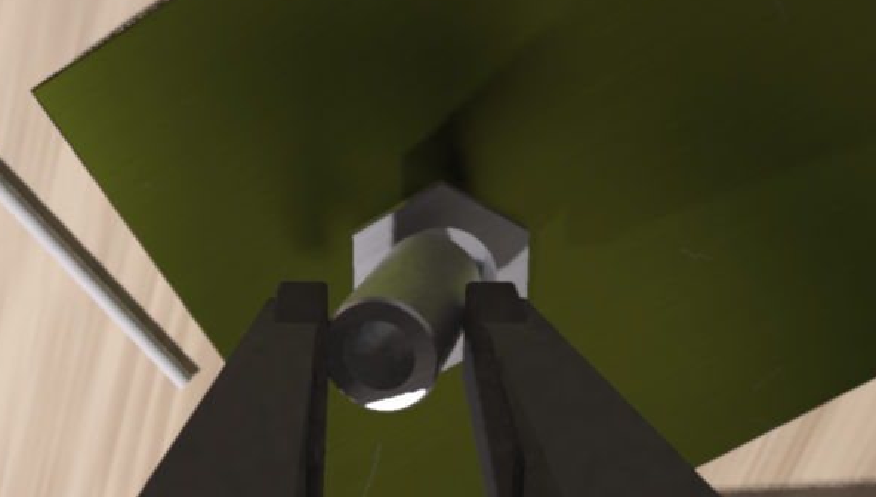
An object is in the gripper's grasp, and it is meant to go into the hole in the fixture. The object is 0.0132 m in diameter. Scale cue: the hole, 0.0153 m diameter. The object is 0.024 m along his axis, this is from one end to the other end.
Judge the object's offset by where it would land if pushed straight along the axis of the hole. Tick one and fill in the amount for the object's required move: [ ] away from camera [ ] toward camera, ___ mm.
Away from camera, 3.5 mm
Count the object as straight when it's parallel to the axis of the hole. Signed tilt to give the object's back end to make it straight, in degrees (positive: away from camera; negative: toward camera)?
+4°
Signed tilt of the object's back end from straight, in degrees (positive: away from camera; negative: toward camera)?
-4°
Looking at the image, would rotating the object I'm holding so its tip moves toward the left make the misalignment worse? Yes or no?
No
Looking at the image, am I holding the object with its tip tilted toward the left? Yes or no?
No
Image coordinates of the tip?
x=429, y=284
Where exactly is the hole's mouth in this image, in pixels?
x=440, y=281
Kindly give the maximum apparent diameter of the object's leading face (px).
105 px
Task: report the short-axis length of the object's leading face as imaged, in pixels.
96 px
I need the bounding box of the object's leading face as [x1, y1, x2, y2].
[379, 234, 481, 333]
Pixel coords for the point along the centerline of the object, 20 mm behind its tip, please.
x=389, y=342
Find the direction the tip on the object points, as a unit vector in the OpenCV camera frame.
[0.28, -0.34, 0.90]
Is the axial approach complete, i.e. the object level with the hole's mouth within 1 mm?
no
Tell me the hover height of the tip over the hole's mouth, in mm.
9.7 mm
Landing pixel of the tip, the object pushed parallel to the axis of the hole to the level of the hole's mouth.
x=425, y=259
